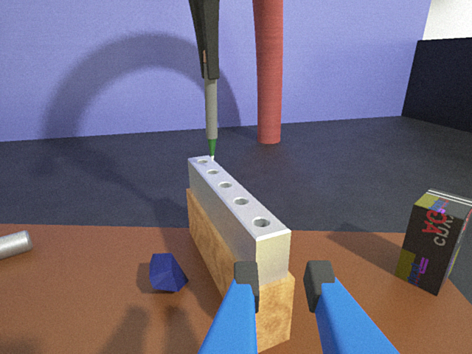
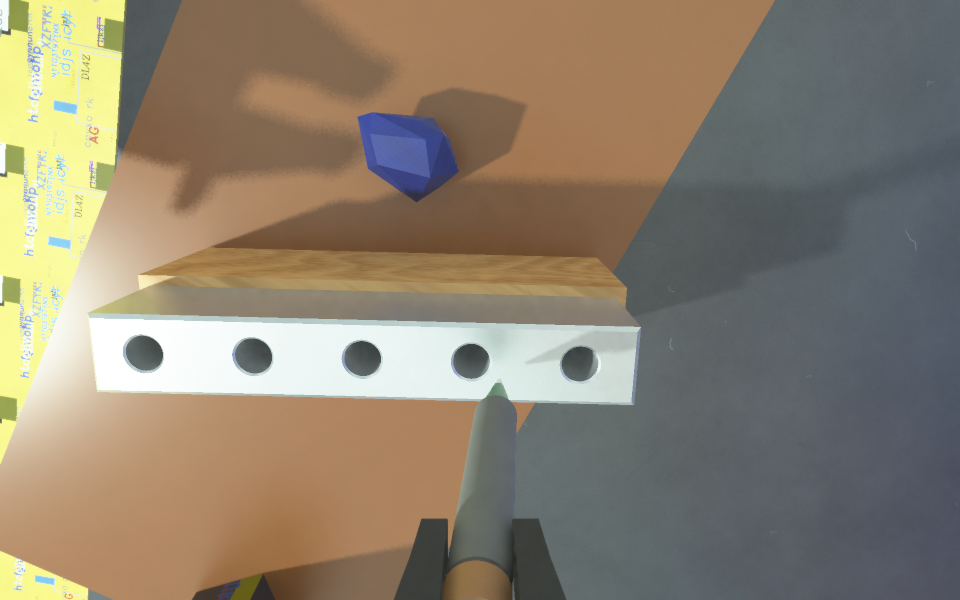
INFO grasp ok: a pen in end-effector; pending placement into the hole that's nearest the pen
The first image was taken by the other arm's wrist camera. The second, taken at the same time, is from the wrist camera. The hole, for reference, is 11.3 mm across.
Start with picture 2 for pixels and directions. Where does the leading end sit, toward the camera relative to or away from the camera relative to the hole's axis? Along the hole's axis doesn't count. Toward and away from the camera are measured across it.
away

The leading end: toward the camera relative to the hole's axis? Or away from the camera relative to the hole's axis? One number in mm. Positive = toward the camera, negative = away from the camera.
-3

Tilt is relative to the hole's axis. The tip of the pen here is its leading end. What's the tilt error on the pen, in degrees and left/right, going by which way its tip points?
4° right

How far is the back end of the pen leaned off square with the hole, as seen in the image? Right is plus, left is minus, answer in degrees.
-4°

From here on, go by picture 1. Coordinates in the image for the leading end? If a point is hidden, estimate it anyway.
[212, 161]

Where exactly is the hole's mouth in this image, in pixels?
[212, 171]

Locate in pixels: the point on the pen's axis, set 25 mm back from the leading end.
[211, 137]

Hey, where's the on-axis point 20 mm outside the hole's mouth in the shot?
[212, 152]

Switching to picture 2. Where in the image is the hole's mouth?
[471, 362]

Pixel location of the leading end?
[499, 380]

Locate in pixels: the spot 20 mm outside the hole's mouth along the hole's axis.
[470, 386]

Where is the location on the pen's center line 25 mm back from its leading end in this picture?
[495, 414]

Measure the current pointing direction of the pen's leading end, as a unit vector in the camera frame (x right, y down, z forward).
[0.07, -0.24, 0.97]

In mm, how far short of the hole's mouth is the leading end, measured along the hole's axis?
8 mm

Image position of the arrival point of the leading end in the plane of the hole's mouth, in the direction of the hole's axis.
[498, 371]

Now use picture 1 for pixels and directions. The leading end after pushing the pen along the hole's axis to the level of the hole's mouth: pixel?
[212, 168]

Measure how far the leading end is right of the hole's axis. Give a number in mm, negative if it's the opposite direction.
0

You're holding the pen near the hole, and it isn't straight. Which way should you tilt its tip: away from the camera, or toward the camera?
toward
